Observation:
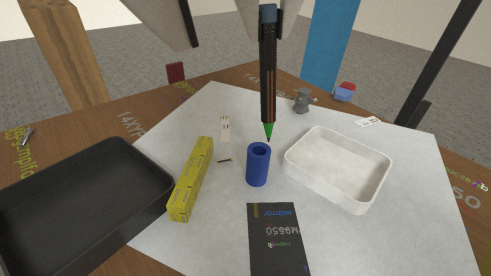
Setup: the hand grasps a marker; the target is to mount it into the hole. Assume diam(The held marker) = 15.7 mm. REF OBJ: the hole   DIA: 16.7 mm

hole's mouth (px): (259, 149)
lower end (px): (268, 142)
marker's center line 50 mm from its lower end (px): (268, 100)
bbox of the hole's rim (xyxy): [252, 144, 266, 154]
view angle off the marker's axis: 56°
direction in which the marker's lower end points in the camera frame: [0.06, 0.84, 0.54]
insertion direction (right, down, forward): [-0.04, 0.77, 0.64]
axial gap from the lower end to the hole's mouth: 0.0177 m
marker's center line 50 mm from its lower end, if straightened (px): (274, 103)
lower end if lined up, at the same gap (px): (260, 138)
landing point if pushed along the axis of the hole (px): (267, 153)
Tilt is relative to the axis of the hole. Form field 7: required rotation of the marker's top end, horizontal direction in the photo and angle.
Right, 7°
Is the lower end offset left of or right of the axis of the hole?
right
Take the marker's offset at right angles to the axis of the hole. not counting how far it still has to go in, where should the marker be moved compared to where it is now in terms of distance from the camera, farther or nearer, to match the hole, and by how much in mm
farther, 4.9 mm
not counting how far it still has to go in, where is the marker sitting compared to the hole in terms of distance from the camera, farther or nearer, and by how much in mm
nearer, 4.9 mm
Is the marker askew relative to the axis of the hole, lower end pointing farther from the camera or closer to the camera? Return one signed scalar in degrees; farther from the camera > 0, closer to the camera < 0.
-6
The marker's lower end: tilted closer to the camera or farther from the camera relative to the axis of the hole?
closer
